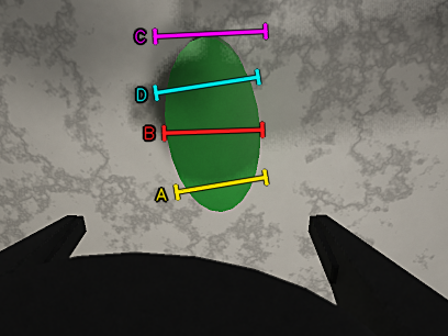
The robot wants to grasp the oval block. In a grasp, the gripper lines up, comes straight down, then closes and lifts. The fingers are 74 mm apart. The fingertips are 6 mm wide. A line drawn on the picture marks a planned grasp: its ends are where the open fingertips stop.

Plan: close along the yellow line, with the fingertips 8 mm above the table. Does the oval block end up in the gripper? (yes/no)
no
